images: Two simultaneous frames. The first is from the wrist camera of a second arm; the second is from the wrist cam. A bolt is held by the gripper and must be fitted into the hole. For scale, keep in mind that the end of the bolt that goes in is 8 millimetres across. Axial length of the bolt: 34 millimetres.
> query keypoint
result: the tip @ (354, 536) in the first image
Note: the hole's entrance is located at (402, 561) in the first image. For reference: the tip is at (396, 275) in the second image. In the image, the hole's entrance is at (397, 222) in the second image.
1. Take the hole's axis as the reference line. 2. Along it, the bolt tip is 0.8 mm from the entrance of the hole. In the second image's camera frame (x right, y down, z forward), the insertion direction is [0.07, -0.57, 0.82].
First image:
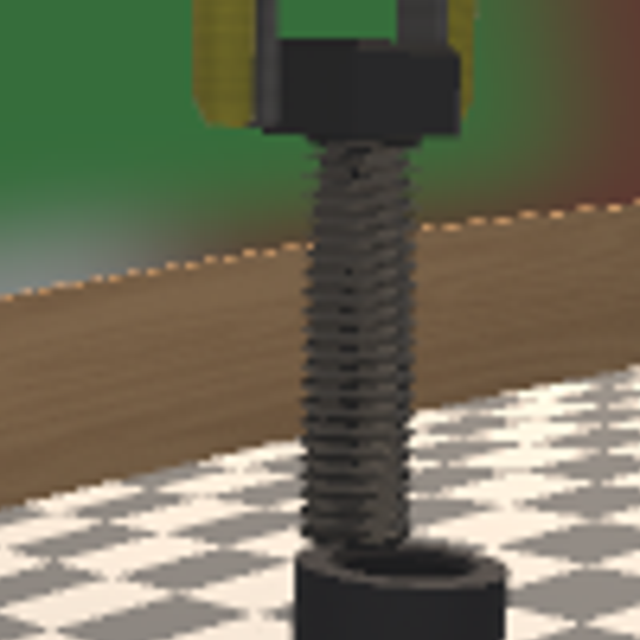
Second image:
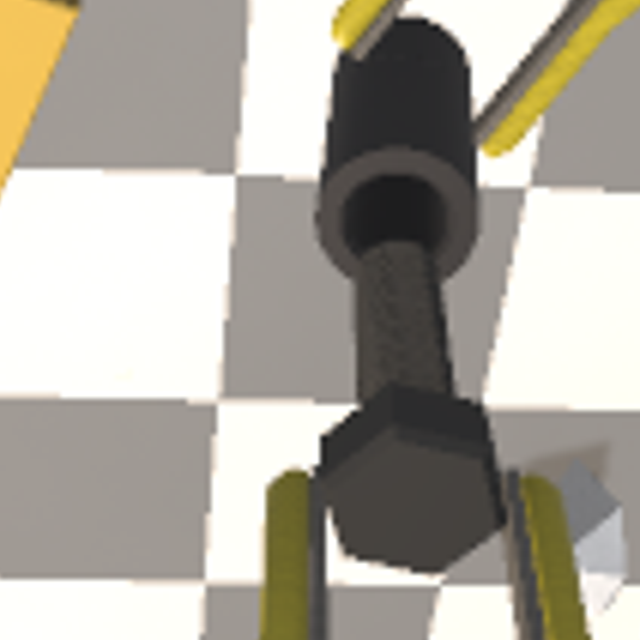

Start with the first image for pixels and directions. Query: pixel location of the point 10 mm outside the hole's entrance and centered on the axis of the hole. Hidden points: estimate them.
(412, 415)

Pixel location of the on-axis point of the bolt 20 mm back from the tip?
(361, 247)

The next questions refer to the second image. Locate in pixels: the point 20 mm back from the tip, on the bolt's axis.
(407, 401)

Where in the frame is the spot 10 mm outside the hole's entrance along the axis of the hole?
(395, 280)

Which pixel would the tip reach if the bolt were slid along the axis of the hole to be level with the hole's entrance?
(396, 270)

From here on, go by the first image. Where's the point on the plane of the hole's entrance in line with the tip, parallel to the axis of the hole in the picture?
(353, 547)

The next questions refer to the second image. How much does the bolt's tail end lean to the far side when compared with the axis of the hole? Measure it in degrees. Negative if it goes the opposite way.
-0.9

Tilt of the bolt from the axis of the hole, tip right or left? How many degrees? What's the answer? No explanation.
3.4° left

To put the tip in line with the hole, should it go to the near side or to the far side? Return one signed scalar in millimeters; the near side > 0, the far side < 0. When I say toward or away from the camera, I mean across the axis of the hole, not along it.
+4.9
